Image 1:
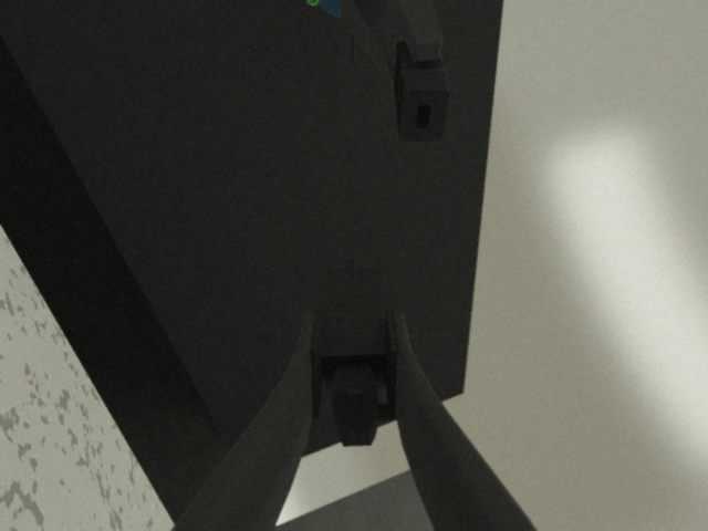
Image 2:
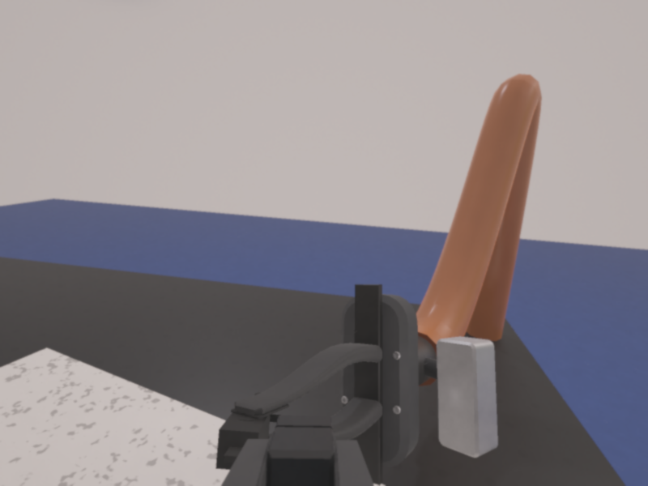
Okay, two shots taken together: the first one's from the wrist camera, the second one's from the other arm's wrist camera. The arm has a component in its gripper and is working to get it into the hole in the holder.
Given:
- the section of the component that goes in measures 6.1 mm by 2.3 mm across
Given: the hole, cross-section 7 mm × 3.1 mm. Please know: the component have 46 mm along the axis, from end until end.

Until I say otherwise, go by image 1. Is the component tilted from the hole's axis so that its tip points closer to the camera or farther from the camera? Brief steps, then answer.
If it were straight, the component would be seen about 52° from end-on
It's seen about 49° from end-on
Its back end leans 52 - 49 = 3° closer to the camera, so its tip points farther from the camera
=> Farther
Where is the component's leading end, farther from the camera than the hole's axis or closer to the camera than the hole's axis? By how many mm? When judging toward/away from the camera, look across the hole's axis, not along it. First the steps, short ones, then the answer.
Image 1: tip at (351, 267), hole at (423, 116)
Image 2: tip at (231, 459), hole at (304, 436)
Let g be the gap along the axis, d the offset away from image 1's camera, and s the offset to the right in image 1
s ≈ -20.9 mm
In image 1 it looks 33.7 mm out along the axis: 0.6 g + 0.79 d + 0.1 s = 33.7
In image 2 it looks -24.5 mm across the axis (right is positive): -1.0 d + 0.02 s = -24.5
Solving: g = 27.9 mm, d = 24.1 mm
=> Farther, 24.1 mm
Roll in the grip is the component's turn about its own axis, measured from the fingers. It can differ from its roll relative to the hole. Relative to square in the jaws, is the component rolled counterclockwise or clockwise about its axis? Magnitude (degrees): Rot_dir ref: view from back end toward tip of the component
Counterclockwise, 2°
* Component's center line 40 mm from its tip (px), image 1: (355, 412)
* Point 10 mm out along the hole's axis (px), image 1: (427, 142)
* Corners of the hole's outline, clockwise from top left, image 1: (418, 105), (431, 105), (427, 128), (415, 128)
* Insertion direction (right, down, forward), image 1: [-0.01, -0.79, 0.61]
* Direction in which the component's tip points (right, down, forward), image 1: [-0.03, -0.76, 0.65]
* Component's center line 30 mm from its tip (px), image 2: (251, 426)
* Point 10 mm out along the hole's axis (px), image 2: (305, 423)
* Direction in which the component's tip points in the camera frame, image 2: [-0.04, -0.10, -0.99]
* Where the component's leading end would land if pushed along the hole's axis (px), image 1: (350, 192)
